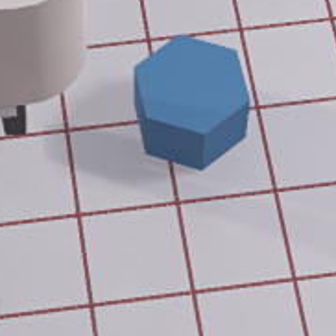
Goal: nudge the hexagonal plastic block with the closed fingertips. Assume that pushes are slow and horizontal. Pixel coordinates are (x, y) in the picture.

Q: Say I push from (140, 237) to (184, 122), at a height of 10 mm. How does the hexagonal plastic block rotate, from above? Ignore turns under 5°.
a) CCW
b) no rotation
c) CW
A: b
